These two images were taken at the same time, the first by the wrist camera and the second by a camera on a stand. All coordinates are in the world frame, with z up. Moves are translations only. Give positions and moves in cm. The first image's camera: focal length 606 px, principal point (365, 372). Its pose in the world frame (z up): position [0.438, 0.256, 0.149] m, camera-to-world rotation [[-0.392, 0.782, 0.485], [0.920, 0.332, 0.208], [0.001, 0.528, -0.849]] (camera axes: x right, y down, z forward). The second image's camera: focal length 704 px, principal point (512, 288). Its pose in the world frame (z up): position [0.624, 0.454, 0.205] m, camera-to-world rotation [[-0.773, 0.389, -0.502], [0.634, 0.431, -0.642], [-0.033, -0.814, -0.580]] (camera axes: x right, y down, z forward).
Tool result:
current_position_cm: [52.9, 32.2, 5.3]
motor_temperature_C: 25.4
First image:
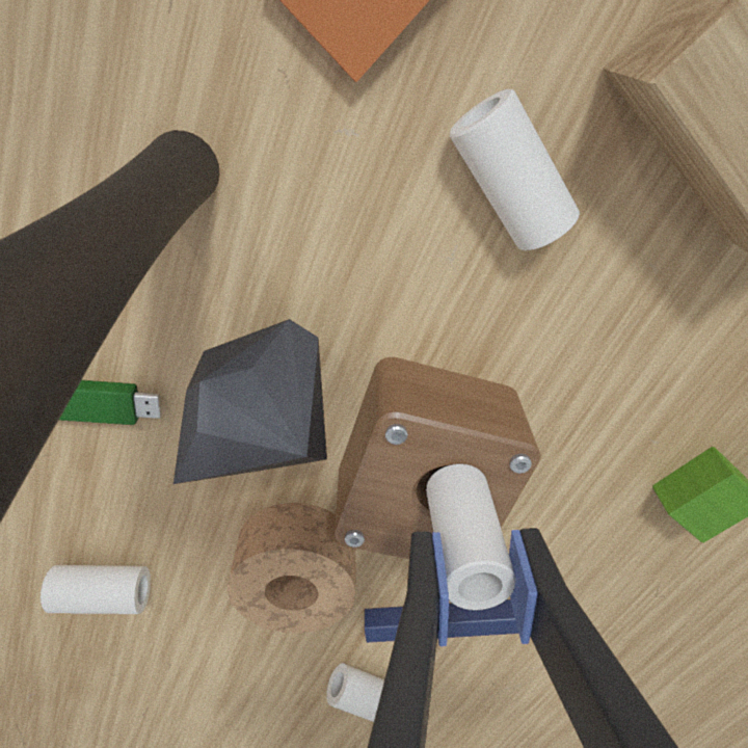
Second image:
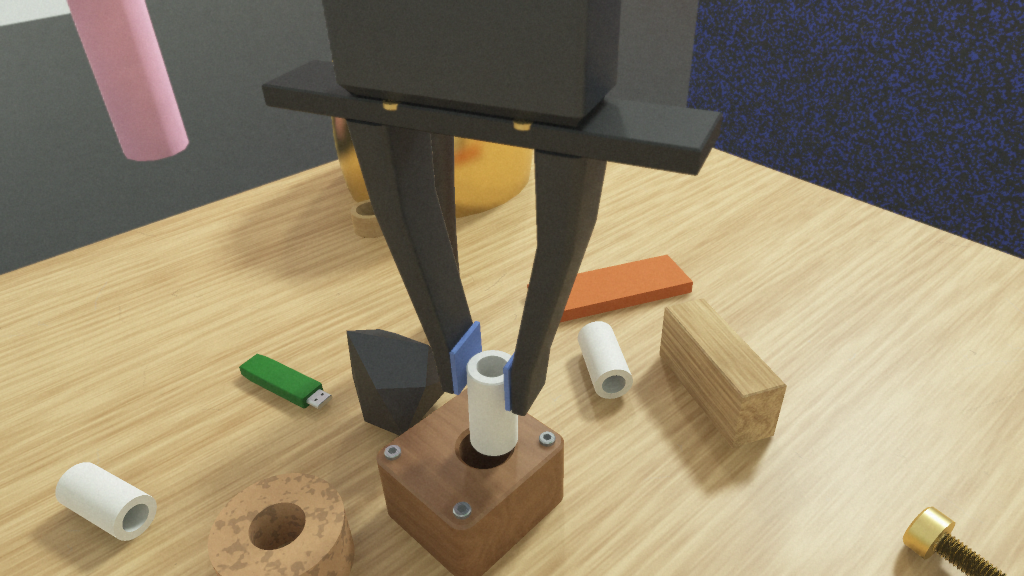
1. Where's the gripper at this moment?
[52.9, 32.2, 5.3]

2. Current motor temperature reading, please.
25.4 C
